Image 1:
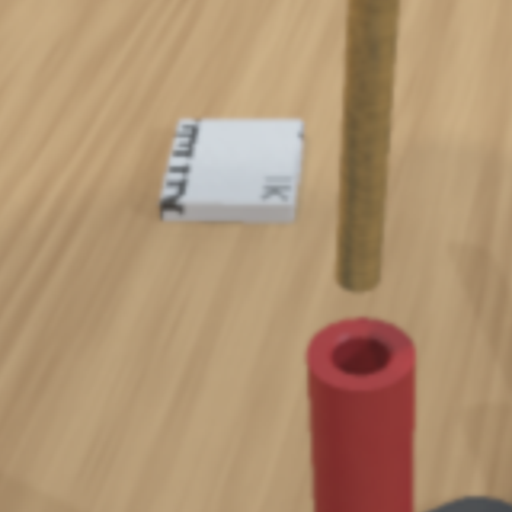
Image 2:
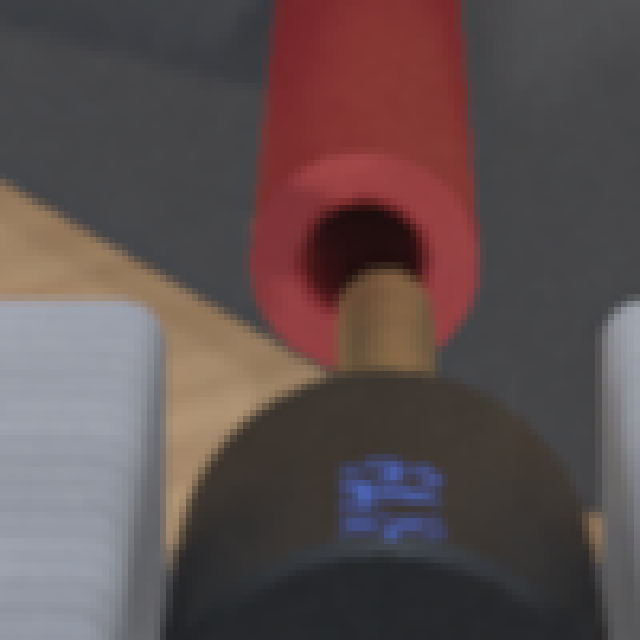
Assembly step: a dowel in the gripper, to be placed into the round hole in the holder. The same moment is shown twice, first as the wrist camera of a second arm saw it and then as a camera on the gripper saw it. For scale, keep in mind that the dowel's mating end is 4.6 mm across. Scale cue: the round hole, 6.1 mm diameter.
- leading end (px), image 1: (357, 277)
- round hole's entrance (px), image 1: (360, 353)
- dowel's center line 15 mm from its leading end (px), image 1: (364, 154)
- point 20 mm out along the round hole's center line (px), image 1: (357, 196)
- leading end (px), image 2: (385, 317)
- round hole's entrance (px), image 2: (364, 263)
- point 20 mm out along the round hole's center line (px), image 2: (362, 380)
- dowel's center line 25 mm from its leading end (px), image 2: (384, 445)
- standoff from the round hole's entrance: 11.0 mm
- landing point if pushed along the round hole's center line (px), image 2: (385, 256)
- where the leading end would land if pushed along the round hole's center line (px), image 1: (359, 360)

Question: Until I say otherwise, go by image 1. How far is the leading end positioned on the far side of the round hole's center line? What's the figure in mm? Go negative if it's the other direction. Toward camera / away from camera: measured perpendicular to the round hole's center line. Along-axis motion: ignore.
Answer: -1.1

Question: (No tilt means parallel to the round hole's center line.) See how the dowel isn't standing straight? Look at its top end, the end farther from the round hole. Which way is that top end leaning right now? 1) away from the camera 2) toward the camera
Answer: 2

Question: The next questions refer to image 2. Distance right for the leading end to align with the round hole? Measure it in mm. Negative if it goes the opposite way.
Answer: -1.0
